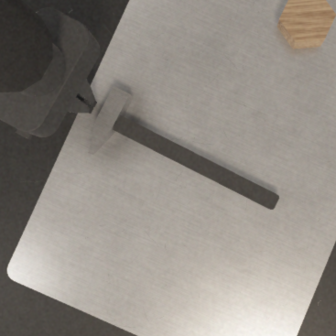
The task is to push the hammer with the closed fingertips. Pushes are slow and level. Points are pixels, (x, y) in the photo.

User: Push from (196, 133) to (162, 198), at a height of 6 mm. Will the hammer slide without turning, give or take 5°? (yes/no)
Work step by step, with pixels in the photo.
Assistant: In the photo, it goes mostly down.
The center of mass is at (122, 123).
The push's line passes right of the center of mass.
Pushing down, right of the center of mass, turns it clockwise.
Answer: no
